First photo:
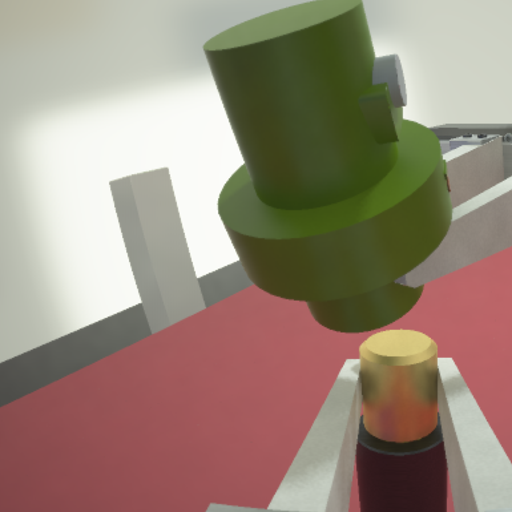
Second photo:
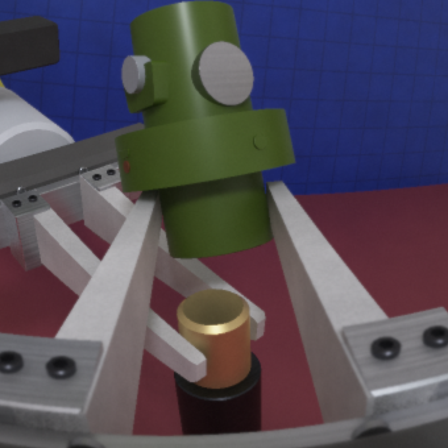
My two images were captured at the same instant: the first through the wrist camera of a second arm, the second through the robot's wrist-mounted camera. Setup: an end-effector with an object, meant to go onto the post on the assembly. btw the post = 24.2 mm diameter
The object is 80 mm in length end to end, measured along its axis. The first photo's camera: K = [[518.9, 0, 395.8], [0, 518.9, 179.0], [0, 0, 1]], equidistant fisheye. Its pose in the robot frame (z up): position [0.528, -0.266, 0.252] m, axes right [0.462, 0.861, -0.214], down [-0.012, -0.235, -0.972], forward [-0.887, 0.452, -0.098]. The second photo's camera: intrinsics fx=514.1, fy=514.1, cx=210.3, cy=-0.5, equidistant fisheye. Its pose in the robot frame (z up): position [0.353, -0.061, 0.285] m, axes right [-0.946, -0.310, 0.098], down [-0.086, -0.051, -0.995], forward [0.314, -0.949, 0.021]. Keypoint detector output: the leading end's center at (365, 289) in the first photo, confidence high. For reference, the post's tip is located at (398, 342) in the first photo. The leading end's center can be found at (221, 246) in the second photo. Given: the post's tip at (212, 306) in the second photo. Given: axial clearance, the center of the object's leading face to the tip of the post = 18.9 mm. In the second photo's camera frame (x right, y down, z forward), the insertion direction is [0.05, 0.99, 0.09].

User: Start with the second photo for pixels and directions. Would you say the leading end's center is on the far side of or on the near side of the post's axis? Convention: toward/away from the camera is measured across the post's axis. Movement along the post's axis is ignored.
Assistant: Far side
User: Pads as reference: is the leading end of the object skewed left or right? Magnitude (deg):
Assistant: Right, 7°
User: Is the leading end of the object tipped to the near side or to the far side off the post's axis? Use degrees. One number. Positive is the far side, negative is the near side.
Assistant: -24
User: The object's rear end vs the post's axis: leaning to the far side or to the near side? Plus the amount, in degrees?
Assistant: Far side, 24°
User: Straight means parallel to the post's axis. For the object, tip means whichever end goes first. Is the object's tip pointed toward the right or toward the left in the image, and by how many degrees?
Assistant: Toward the right, 7°
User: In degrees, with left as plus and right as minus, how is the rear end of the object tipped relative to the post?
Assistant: +7°
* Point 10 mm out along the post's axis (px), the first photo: (397, 312)
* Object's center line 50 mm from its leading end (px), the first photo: (316, 137)
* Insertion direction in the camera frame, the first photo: [0.03, 0.99, 0.12]
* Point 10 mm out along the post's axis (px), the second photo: (211, 283)
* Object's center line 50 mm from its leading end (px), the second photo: (195, 101)
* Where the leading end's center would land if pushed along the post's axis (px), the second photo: (224, 290)
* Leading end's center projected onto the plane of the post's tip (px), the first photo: (368, 348)
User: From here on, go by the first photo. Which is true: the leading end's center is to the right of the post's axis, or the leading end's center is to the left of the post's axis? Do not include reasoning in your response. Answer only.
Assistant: Left
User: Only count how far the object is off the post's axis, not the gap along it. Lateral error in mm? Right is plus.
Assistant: -9.1 mm
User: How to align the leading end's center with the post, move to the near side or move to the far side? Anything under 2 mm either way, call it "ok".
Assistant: Far side
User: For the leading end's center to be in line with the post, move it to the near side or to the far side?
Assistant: Far side
